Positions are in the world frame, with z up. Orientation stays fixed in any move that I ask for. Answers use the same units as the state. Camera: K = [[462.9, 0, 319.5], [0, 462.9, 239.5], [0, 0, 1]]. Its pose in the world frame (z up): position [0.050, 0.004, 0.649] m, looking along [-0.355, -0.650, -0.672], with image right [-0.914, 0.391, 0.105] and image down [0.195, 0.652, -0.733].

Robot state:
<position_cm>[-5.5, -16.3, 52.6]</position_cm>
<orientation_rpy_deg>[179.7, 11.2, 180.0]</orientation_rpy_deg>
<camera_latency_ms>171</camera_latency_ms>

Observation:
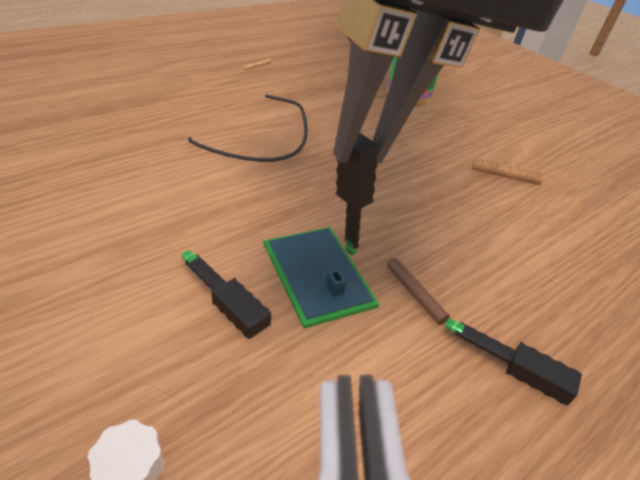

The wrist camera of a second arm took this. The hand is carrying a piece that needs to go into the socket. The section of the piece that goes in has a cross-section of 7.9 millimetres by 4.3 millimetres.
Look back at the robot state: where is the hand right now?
[-5.5, -16.3, 52.6]

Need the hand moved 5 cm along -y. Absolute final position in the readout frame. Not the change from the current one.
[-5.5, -21.3, 52.6]
